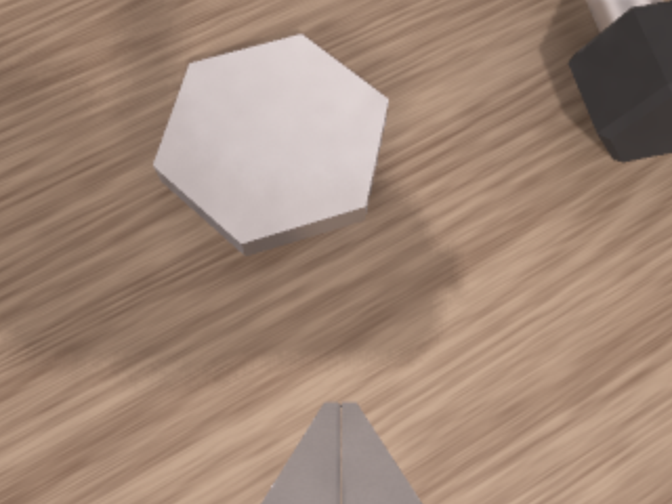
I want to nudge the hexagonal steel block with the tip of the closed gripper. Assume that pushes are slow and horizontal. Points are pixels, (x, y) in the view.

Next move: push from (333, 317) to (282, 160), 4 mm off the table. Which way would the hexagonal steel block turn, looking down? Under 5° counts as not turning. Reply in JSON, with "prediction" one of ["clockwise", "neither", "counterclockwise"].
{"prediction": "neither"}
